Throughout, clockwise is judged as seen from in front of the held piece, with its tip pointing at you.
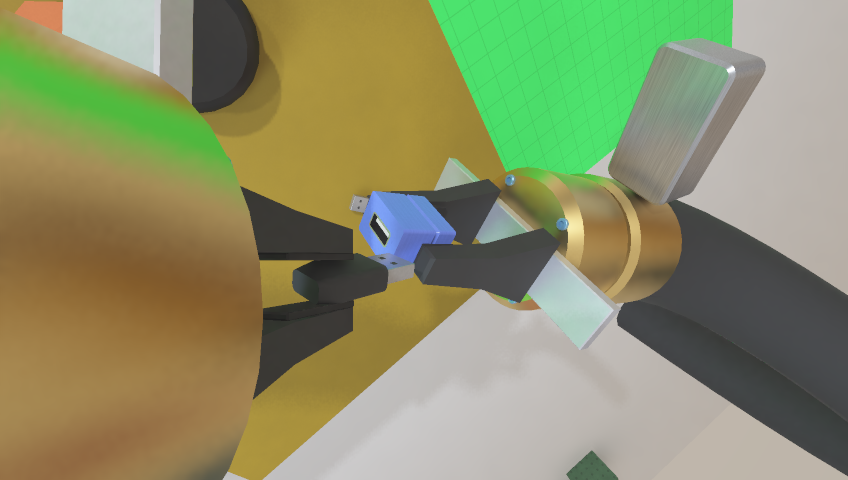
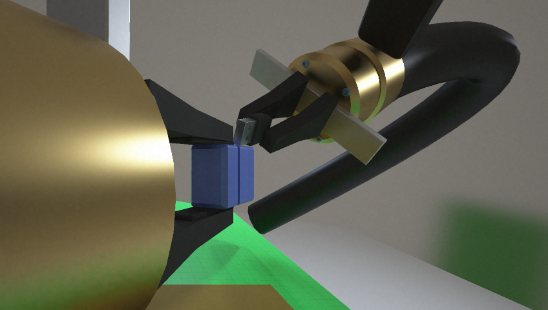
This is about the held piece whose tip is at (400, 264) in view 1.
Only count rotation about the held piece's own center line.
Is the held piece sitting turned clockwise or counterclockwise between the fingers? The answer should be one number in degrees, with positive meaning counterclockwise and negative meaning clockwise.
17
